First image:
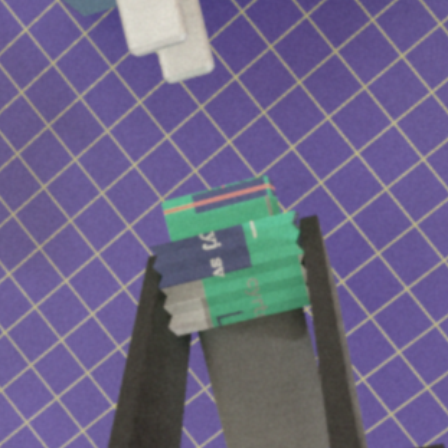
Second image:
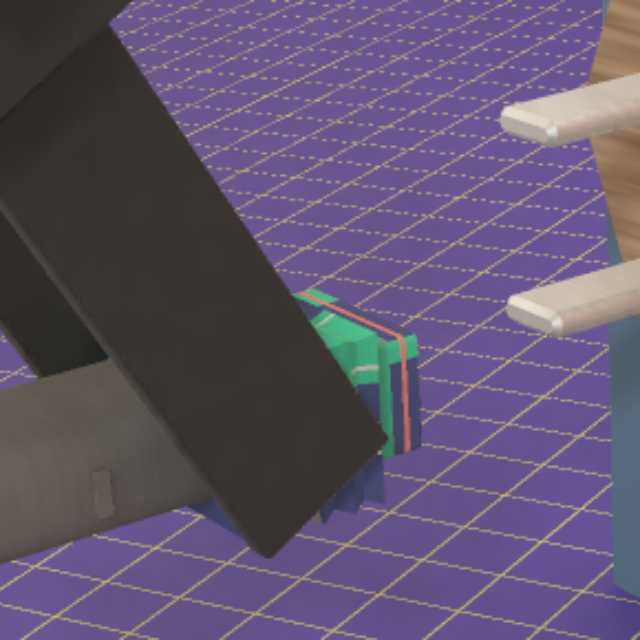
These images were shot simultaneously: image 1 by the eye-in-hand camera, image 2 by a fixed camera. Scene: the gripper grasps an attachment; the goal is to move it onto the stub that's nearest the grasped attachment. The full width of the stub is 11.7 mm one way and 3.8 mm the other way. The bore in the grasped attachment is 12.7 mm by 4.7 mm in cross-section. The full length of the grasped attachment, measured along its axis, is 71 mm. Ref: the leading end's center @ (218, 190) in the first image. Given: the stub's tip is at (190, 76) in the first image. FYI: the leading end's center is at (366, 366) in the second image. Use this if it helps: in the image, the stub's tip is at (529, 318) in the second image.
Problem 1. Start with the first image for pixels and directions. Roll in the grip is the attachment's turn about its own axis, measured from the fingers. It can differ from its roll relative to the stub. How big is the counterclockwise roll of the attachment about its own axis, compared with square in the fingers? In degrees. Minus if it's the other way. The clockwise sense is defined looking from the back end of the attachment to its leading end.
0
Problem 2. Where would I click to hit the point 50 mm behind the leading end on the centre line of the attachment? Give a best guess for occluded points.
(271, 403)
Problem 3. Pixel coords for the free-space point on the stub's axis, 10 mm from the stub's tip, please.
(201, 120)
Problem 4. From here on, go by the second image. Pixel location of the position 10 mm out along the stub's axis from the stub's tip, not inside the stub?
(467, 336)
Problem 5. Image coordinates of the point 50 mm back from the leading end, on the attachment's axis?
(20, 469)
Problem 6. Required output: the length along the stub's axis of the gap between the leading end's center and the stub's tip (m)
0.0260 m
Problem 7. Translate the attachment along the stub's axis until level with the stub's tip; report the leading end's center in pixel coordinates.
(529, 318)
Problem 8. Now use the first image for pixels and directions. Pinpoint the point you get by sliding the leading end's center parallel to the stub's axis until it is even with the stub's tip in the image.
(190, 76)
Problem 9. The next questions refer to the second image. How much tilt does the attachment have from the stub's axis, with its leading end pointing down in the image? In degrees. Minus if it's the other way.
0
